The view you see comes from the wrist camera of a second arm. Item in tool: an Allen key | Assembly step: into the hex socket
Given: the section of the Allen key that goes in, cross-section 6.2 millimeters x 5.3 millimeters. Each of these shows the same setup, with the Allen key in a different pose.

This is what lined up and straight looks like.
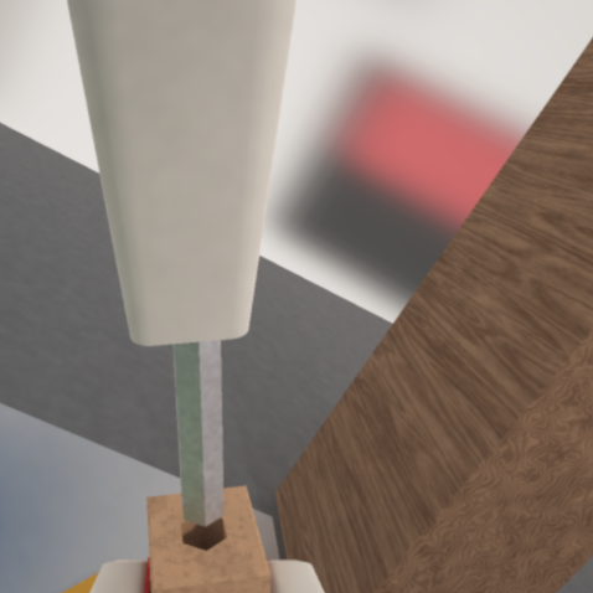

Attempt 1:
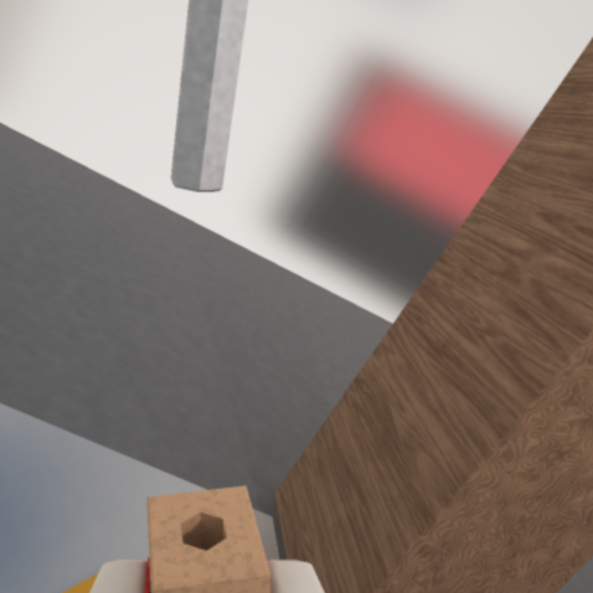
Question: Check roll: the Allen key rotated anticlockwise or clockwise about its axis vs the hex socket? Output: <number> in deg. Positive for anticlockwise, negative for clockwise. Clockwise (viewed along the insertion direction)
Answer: 0
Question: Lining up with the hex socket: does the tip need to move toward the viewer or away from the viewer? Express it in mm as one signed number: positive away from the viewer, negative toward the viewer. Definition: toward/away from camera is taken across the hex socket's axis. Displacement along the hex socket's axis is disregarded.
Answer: -3
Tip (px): [195, 187]
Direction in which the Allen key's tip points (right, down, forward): [-0.13, 0.92, 0.38]
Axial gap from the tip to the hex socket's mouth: 47 mm

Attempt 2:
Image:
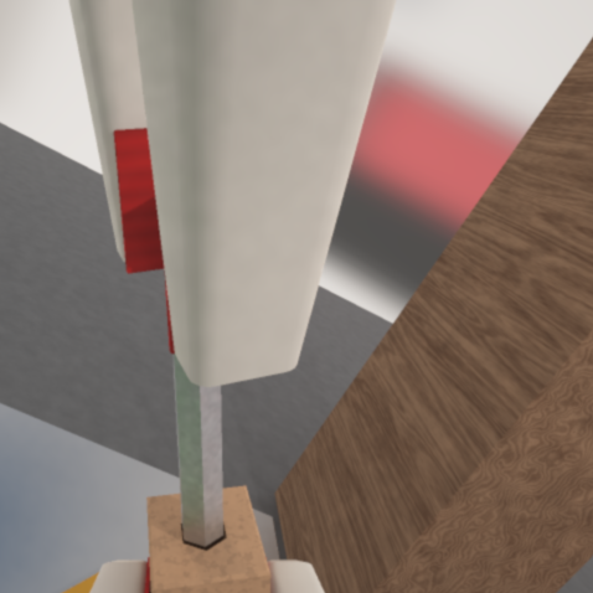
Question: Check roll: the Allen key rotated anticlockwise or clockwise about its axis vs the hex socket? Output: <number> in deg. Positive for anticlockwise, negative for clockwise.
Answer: 0
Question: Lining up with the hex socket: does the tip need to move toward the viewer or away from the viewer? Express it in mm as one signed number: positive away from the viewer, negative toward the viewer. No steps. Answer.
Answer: 0
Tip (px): [202, 530]
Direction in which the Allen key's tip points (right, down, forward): [0.02, 0.92, 0.40]
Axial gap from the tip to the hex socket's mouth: 0 mm

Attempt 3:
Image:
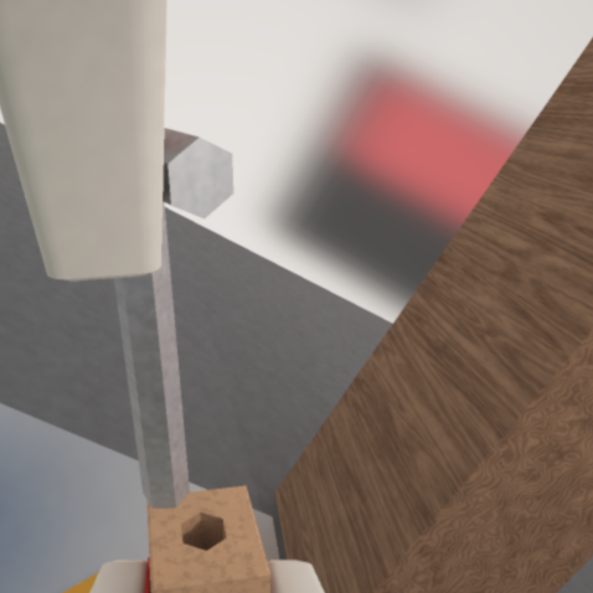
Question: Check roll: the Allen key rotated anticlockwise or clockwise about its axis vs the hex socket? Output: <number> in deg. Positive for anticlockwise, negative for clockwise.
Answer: +20
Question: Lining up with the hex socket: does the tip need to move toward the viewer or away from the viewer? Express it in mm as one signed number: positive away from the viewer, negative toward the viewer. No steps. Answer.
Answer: 0
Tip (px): [166, 494]
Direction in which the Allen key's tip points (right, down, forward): [0.05, 0.90, 0.43]
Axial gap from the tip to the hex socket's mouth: 7 mm

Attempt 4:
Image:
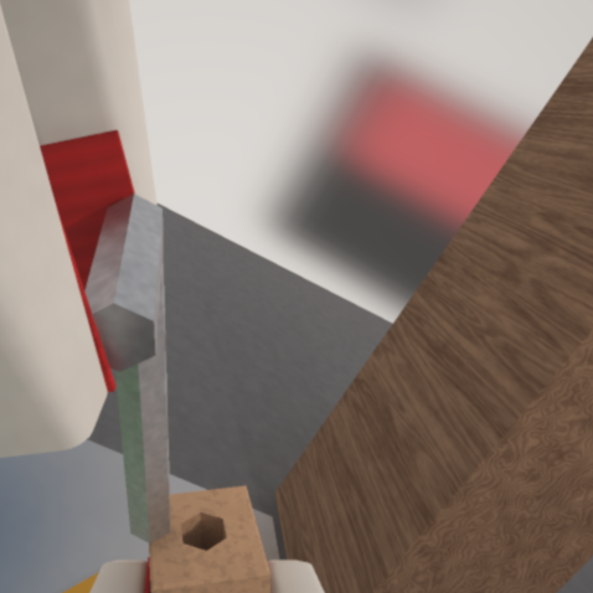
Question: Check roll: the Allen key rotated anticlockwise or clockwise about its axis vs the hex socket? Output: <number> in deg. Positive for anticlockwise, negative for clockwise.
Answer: -6
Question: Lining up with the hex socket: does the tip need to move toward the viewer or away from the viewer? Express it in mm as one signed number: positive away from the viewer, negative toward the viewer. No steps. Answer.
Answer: -1
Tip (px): [151, 524]
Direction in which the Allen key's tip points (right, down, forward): [-0.02, 0.83, 0.55]
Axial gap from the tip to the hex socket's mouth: 1 mm

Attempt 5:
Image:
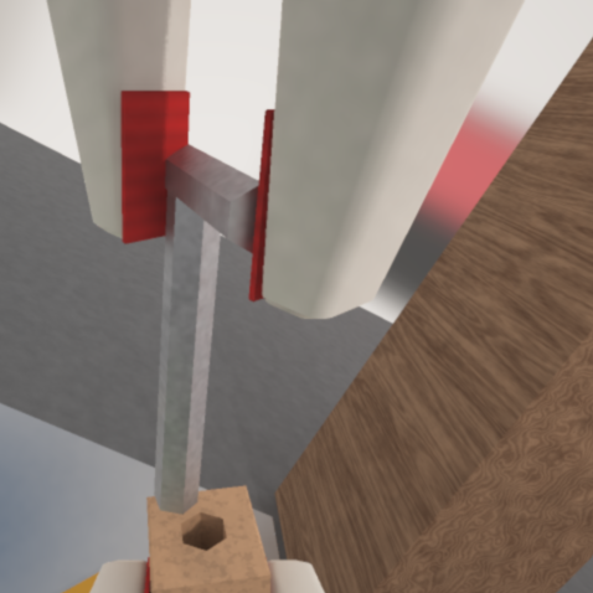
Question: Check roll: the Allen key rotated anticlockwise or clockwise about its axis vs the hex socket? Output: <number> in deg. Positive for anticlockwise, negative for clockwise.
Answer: +13
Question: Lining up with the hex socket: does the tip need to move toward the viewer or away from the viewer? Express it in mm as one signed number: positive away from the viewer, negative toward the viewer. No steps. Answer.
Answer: -2
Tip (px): [175, 500]
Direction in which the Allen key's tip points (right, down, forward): [-0.07, 0.91, 0.40]
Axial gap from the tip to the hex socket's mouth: 4 mm

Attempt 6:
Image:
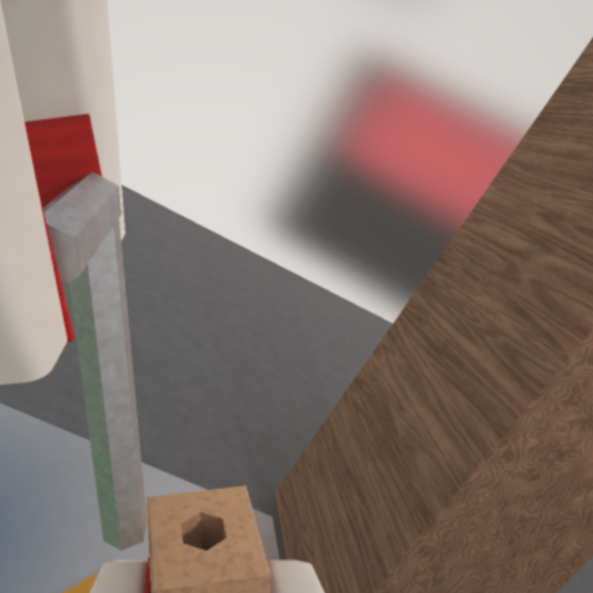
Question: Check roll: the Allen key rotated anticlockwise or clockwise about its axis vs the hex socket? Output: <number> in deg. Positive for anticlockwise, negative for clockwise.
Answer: -10
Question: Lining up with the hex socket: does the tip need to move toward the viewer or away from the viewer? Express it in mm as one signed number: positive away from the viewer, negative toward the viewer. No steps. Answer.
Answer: 0
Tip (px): [125, 534]
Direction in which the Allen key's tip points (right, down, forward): [0.03, 0.92, 0.40]
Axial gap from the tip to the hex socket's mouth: 1 mm

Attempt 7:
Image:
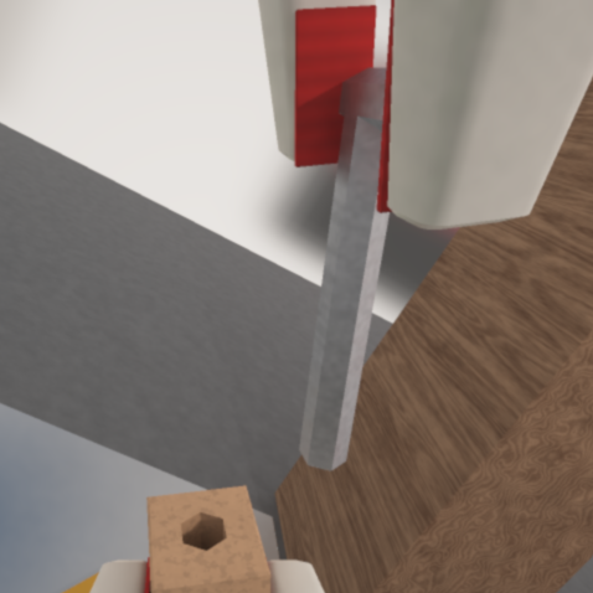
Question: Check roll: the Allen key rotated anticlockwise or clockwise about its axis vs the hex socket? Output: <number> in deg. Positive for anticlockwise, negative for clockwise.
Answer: +4
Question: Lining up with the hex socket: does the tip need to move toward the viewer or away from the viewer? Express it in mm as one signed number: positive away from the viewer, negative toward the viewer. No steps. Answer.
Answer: -3
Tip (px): [321, 457]
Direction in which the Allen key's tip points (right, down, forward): [-0.05, 0.93, 0.37]
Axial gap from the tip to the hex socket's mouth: 11 mm
